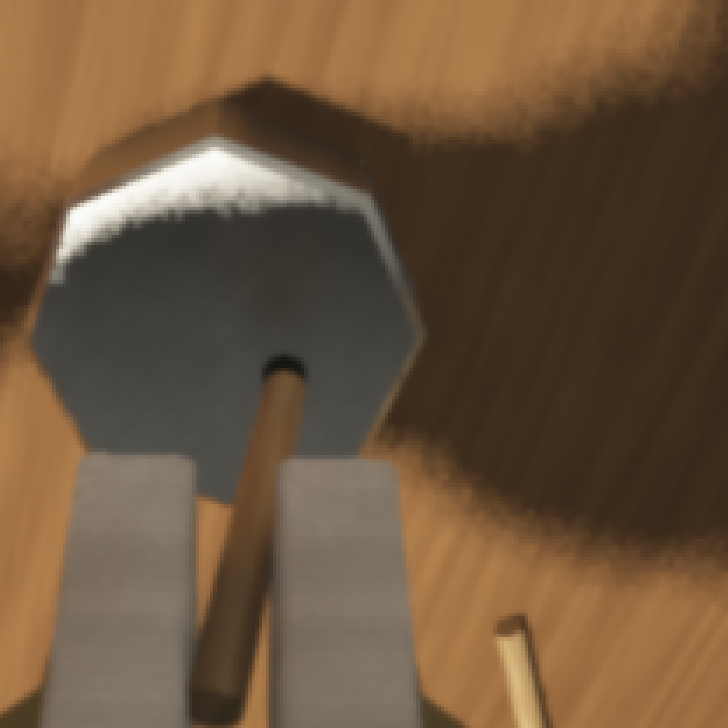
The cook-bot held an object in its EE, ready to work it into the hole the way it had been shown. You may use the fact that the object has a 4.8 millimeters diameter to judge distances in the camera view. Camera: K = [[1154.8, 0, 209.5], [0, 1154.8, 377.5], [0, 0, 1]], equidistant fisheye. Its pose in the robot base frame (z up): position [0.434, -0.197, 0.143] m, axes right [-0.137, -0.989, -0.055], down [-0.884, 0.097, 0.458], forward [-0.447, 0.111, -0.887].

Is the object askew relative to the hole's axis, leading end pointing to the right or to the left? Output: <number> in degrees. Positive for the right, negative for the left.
5.9

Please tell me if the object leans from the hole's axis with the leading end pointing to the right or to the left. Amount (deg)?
right, 5.9°

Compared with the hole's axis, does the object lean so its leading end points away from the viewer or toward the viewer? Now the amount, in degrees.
away, 0.5°

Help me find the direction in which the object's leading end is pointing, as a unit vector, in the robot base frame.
[-0.02, -0.10, -0.99]

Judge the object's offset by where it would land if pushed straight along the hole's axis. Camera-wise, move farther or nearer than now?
Farther

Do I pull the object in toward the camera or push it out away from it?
Push it out away from the camera, 3.4 mm.

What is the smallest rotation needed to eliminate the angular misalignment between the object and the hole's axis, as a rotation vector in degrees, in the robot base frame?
[6, -1, 0]

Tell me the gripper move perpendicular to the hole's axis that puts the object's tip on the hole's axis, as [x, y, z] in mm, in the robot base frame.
[-3.4, 0.4, 0.0]
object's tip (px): [284, 389]
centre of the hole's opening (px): [284, 374]
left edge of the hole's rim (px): [261, 374]
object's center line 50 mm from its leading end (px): [216, 695]
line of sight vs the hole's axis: 27.1°
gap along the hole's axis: 10.3 mm
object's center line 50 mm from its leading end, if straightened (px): [284, 702]
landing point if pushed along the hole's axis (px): [284, 349]
